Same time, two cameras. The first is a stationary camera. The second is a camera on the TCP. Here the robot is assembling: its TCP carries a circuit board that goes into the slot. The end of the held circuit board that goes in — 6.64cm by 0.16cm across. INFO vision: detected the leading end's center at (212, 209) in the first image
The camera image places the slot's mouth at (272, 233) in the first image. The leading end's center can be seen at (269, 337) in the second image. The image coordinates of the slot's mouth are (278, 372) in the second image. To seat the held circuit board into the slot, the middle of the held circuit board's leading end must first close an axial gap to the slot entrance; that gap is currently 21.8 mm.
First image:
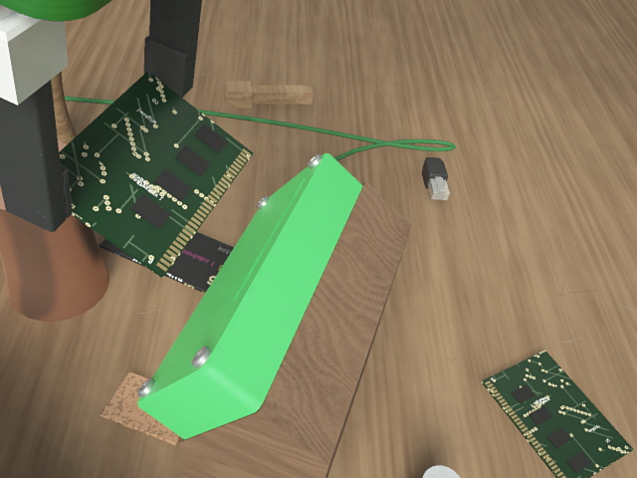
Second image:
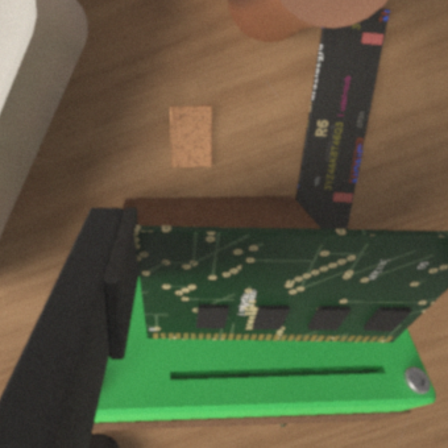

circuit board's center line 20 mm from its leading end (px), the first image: (164, 173)
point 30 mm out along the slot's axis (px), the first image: (208, 177)
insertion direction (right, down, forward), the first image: [0.72, 0.64, 0.27]
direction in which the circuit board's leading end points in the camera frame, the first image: [0.78, 0.60, 0.19]
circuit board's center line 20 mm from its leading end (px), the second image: (284, 303)
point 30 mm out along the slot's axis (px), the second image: (304, 348)
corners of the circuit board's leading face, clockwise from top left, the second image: (152, 332), (385, 336), (388, 342), (151, 338)
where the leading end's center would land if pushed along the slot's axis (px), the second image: (256, 355)
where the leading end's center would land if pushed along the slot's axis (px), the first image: (259, 249)
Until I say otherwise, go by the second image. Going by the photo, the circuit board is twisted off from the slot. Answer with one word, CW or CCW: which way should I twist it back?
CCW
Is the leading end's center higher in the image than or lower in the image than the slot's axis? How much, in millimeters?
4.3 mm higher
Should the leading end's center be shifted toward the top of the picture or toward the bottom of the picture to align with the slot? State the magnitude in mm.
4.3 mm down
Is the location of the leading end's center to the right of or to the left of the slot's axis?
left
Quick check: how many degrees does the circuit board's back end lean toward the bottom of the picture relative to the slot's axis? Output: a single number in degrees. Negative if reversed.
-7
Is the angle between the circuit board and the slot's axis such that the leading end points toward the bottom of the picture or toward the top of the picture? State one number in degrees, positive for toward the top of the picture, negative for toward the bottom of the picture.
-7
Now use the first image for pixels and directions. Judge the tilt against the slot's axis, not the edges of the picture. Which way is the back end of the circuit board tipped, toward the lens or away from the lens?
Away from the lens
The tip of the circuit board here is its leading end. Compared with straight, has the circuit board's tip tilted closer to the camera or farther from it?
Closer to the camera.
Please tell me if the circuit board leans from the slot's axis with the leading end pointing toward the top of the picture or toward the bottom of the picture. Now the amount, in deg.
4 degrees up
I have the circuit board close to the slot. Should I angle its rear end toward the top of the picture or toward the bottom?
Top
